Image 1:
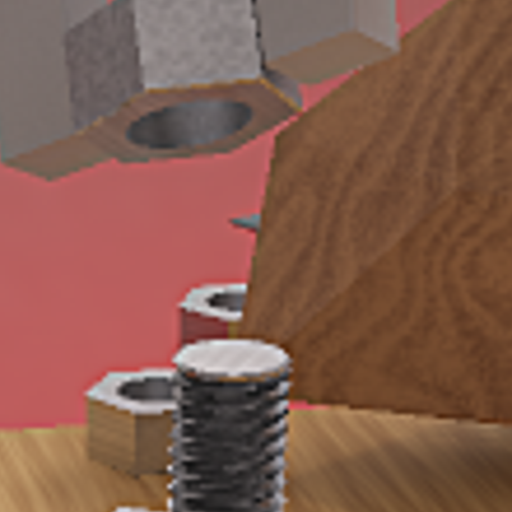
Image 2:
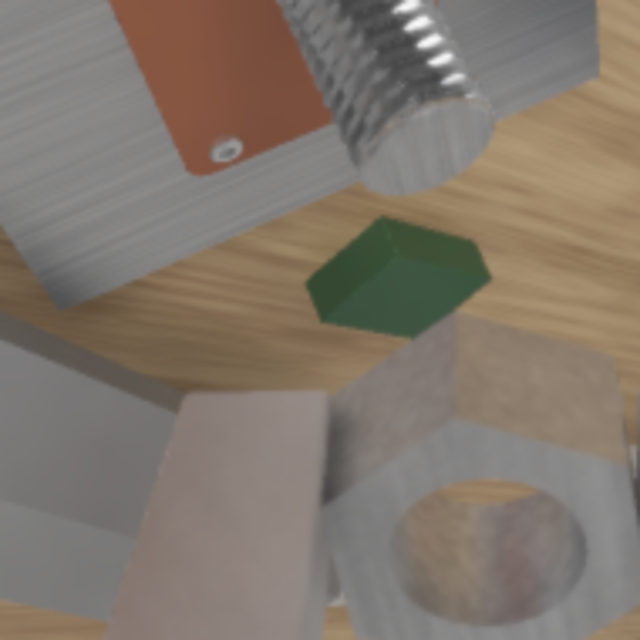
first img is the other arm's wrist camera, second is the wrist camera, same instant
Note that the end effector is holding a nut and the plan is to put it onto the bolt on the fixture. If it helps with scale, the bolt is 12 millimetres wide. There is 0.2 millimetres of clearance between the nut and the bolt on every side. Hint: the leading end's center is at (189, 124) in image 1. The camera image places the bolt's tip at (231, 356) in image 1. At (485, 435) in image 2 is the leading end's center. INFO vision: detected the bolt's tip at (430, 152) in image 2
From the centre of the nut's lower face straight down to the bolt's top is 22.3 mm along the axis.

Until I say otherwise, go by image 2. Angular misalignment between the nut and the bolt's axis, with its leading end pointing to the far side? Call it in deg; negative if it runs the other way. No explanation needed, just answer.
30
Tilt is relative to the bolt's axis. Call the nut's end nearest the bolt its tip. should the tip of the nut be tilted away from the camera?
no
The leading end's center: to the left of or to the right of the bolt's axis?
left
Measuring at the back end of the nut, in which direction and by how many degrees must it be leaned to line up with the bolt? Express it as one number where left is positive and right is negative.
-16°
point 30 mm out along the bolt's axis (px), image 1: (243, 46)
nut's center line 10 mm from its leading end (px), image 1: (176, 24)
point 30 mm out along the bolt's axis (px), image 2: (606, 508)
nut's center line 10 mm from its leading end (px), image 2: (487, 551)
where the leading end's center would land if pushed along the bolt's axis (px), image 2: (366, 176)
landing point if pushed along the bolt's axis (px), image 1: (183, 349)
